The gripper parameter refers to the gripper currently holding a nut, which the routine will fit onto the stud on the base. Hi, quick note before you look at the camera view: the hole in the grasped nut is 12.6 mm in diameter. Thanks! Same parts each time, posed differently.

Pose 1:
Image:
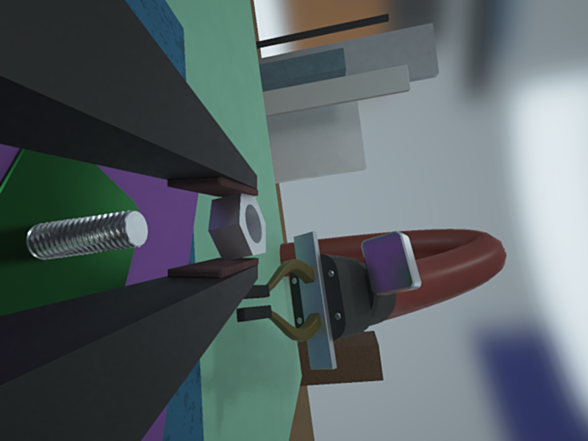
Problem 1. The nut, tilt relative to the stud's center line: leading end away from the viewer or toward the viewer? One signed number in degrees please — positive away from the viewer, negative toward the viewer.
6

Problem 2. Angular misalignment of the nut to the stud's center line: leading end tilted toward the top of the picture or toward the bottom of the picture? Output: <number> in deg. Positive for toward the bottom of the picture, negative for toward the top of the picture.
5

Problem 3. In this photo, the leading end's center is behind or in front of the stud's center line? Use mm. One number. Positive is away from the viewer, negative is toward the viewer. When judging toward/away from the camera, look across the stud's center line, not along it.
6.3
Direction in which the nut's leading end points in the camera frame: [-0.95, 0.21, 0.24]

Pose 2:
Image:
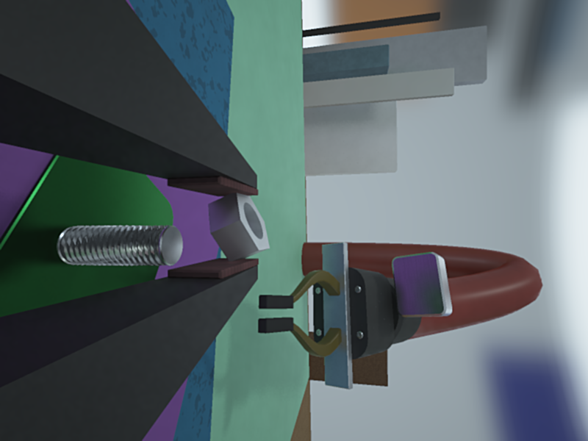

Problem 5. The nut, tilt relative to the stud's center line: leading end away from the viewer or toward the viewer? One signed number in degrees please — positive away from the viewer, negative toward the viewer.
1

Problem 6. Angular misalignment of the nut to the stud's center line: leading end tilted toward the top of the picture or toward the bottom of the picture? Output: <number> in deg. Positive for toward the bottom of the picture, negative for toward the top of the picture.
22

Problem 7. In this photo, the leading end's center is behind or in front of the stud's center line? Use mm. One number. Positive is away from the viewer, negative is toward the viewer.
13.1
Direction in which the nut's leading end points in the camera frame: [-0.90, 0.38, 0.18]

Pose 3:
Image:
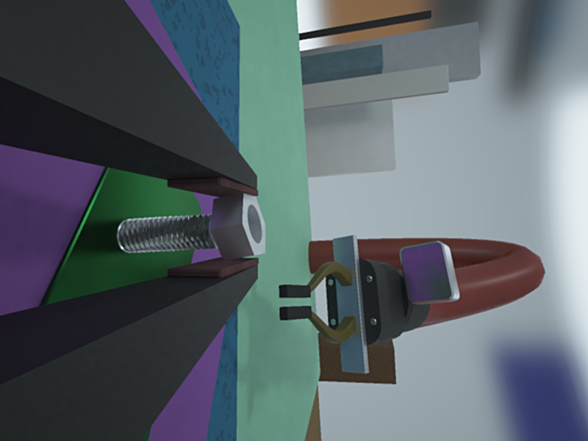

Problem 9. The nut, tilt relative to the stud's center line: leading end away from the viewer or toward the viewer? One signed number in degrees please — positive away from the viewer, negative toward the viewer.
0

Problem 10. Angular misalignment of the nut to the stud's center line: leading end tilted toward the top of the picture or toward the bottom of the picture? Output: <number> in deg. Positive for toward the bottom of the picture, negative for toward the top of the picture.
7

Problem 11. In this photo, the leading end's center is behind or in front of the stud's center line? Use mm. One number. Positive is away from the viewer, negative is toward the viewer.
-2.1
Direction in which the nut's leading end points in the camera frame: [-0.96, 0.19, 0.20]

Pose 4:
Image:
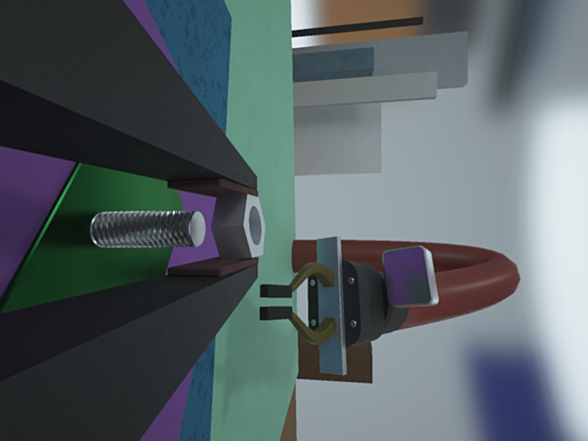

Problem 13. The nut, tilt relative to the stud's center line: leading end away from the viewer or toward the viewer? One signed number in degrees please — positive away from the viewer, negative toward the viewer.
2

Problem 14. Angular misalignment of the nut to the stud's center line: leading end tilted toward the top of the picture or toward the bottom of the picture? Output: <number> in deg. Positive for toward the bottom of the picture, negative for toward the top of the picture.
4

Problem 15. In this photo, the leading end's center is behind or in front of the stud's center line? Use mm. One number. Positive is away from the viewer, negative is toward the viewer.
2.7
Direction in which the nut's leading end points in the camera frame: [-0.98, 0.09, 0.19]

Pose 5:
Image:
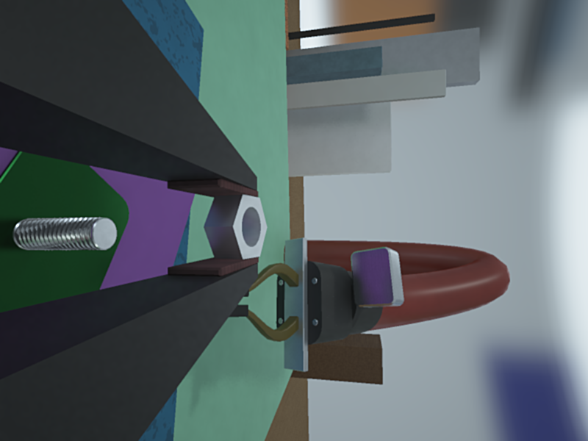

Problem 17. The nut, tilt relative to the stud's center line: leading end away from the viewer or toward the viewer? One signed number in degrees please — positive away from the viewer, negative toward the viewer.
9

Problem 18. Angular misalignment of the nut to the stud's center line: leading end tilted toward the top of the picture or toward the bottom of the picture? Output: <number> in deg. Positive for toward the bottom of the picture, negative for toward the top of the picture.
0

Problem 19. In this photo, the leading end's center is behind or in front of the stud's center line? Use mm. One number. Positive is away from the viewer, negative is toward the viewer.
-2.3
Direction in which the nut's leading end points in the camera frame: [-0.94, 0.02, 0.35]

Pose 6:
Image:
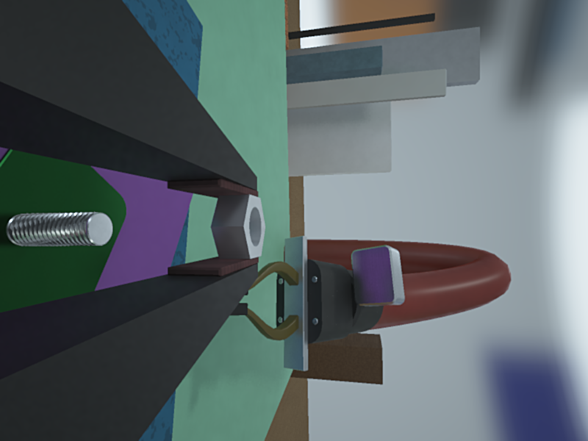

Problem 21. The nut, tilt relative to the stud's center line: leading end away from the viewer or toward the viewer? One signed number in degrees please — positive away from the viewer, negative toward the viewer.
0

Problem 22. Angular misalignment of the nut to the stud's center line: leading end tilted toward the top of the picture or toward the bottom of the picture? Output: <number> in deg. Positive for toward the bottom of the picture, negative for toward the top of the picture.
1

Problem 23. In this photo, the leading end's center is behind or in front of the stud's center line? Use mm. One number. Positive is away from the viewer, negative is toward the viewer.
-0.2
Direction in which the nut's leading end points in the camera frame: [-0.98, 0.02, 0.19]

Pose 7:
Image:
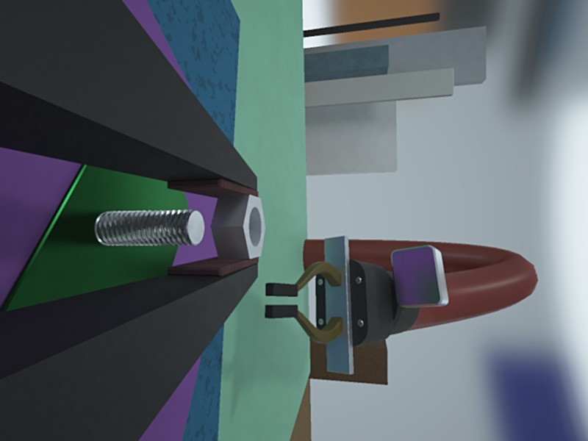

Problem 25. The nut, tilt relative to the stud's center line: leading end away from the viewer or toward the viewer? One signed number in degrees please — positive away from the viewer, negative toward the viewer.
0

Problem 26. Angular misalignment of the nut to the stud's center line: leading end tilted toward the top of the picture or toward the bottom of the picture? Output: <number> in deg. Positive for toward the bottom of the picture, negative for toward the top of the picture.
0

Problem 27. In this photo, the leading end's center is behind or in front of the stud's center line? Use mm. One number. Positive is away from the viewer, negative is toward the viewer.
0.0
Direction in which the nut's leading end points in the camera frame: [-0.98, 0.01, 0.20]

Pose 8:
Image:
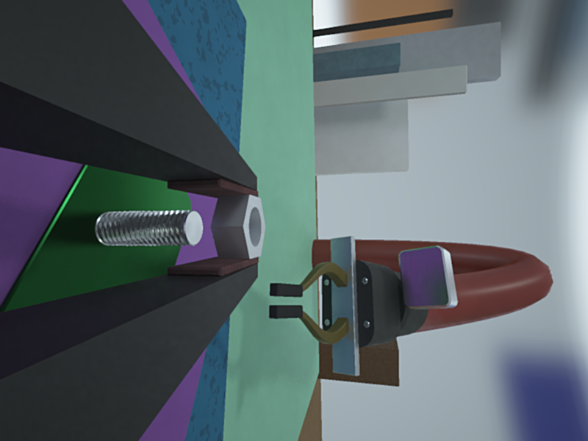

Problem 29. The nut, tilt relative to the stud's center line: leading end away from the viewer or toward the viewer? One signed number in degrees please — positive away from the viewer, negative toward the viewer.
-2

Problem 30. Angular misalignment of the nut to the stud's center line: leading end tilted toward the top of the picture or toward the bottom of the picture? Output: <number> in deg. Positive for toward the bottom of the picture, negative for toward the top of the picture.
0

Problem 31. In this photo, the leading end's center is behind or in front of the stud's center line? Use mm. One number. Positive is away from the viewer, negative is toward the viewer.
0.2
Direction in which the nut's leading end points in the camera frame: [-0.98, 0.01, 0.20]
